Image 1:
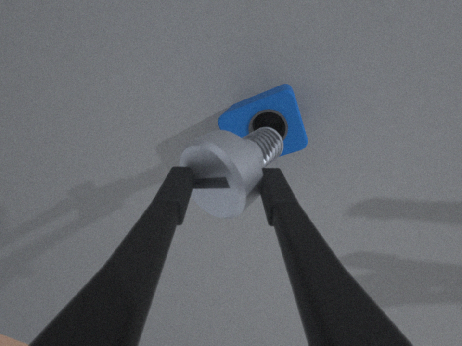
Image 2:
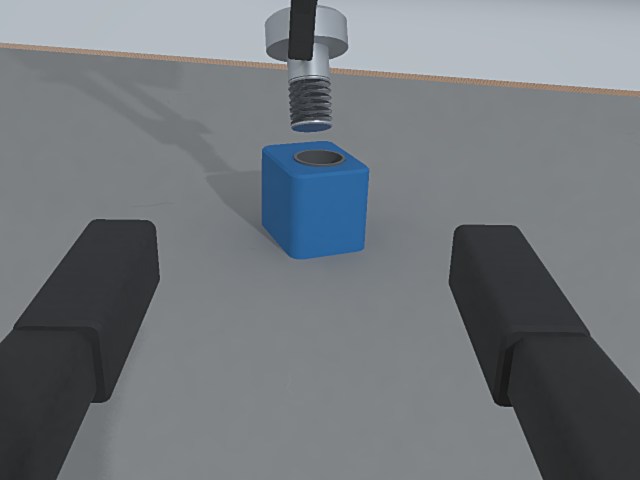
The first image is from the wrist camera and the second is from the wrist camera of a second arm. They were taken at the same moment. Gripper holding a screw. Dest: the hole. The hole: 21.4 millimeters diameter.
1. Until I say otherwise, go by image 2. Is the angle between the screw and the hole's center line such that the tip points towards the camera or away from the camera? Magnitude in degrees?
Towards, 27 deg
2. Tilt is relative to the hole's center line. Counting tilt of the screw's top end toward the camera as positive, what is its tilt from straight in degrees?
-27°
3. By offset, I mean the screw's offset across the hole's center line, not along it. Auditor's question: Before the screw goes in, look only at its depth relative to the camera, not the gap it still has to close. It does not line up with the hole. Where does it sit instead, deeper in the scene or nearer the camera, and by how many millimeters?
Nearer the camera, 1 mm
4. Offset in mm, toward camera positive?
1 mm
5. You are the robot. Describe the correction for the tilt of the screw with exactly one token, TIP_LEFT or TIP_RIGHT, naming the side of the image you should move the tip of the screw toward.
TIP_LEFT
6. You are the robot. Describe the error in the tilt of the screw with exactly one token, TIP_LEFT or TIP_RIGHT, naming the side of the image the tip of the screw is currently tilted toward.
TIP_RIGHT
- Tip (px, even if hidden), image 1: [268, 143]
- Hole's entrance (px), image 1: [267, 129]
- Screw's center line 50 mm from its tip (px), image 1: [208, 182]
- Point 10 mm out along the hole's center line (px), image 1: [266, 133]
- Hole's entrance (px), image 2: [319, 156]
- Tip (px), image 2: [311, 127]
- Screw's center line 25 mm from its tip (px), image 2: [308, 74]
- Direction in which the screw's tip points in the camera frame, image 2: [0.06, 1.00, -0.06]
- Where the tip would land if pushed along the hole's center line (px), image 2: [310, 157]
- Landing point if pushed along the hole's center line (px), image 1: [269, 135]
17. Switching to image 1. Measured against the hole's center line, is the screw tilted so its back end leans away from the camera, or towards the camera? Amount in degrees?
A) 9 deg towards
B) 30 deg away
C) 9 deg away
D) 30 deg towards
C
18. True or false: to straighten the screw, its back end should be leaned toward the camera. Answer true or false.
true
